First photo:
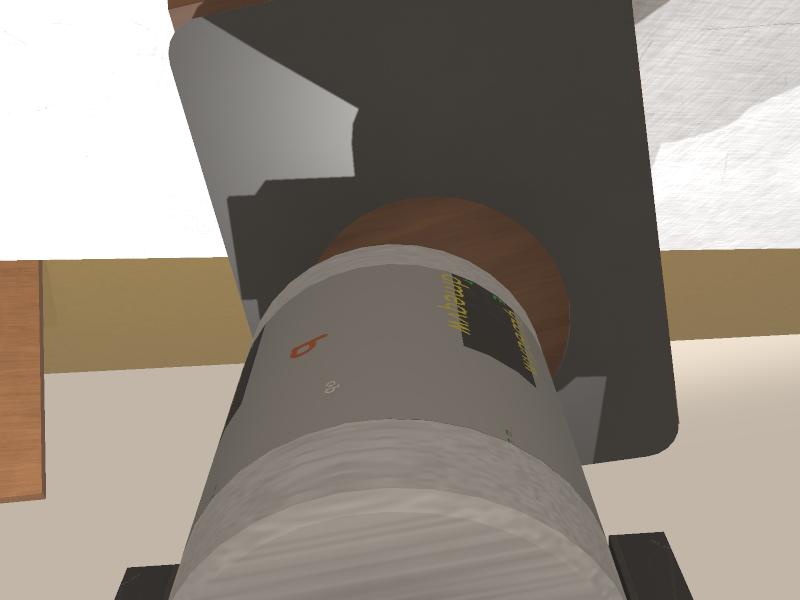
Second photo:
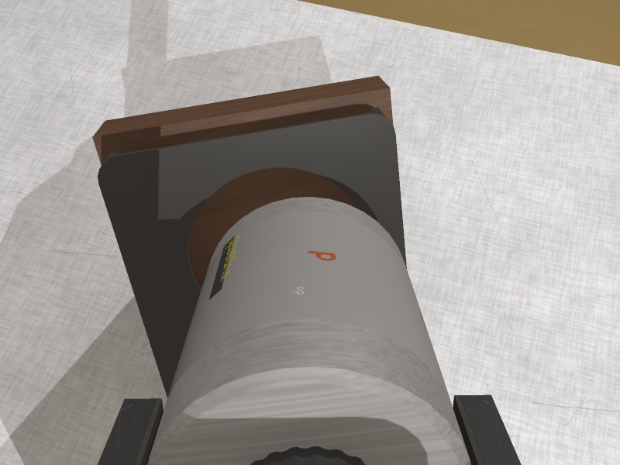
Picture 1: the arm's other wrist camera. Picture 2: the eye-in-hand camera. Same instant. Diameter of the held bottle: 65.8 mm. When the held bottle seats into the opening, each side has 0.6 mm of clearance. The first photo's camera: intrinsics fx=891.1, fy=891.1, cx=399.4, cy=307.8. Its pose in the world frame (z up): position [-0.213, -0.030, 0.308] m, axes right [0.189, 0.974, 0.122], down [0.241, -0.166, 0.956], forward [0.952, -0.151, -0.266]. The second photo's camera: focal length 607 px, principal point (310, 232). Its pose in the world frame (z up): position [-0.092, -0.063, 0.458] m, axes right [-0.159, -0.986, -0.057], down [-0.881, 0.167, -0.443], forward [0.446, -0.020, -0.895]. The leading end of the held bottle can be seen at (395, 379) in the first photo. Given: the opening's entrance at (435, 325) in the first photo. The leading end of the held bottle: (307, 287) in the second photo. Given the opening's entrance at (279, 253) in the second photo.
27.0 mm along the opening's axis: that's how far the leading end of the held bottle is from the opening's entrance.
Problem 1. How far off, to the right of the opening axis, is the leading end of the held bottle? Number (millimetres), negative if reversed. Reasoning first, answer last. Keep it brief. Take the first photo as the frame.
Leading end at (395, 379), opening at (435, 325)
Gap along the axis ≈ 27.0 mm
Pushed straight in, it lands at (404, 330)
Its miss has a component of 30.3 px to the left
Scale that way ≈ 3.98 px/mm
Offset = 30.3 / 3.98 = 7.6 mm
Answer: -7.6
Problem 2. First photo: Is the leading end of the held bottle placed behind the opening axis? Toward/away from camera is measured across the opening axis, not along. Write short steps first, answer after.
The first photo: leading end at (395, 379), opening at (435, 325)
The second photo: leading end at (307, 287), opening at (279, 253)
Let g be the gap along the axis, d the offset away from the first photo's camera, and s the offset to the right in the first photo
s ≈ -7.6 mm
In the first photo it looks 12.8 mm out along the axis: 0.41 g + 0.91 d + 0.04 s = 12.8
In the second photo it looks 12.3 mm out along the axis: 0.47 g - 0.86 d - 0.22 s = 12.3
Solving: g = 26.8 mm, d = 2.3 mm
Answer: yes
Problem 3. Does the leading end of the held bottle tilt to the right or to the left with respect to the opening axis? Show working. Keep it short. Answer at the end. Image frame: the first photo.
Leading end at (395, 379)
50 mm back along its center line: (396, 518)
If it were straight, that would be at (371, 512)
The difference has a component of 25.3 px to the right
At about 5.78 px/mm, that's 25.3 / 5.78 = 4.4 mm
Its rear end leans asin(4.4 / 50) = 5° that way, so its leading end points to the left
Answer: left
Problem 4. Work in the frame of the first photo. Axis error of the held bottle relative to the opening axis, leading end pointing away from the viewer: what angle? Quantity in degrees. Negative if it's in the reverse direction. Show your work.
Leading end at (395, 379)
50 mm back along its center line: (396, 518)
If it were straight, that would be at (371, 512)
The difference has a component of 3.3 px away from the viewer
At about 4.79 px/mm, that's 3.3 / 4.79 = 0.7 mm
Its rear end leans asin(0.7 / 50) = 1° that way, so its leading end points toward the viewer
Answer: -1
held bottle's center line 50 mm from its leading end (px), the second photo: (308, 383)
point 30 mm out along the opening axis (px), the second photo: (283, 295)
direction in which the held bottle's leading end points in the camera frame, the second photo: [-0.01, -0.41, 0.91]
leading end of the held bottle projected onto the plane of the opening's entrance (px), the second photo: (300, 250)
